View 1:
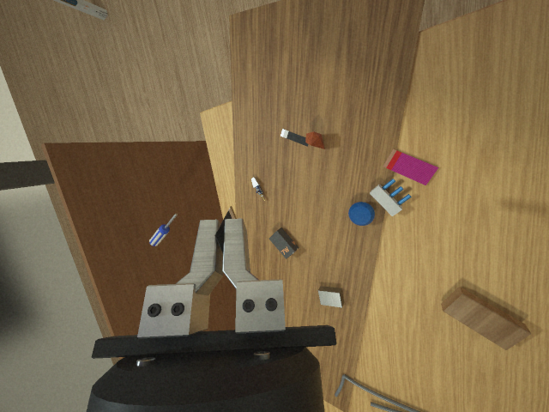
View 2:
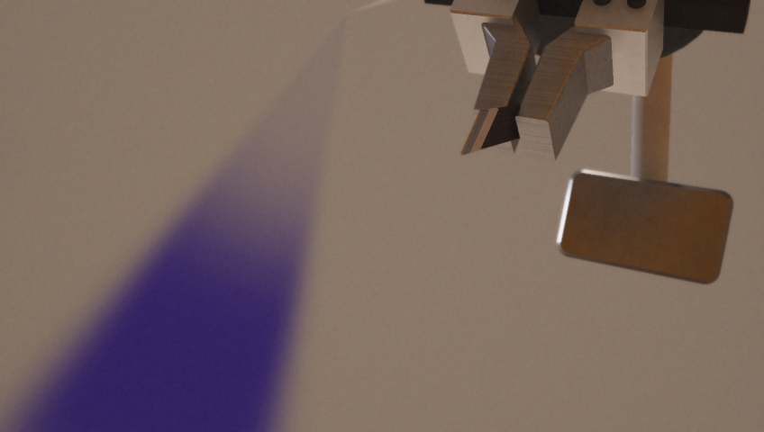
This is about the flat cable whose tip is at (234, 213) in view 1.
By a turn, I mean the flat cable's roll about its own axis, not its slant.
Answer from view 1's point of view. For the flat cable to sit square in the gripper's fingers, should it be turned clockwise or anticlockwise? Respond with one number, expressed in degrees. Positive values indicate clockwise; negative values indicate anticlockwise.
17
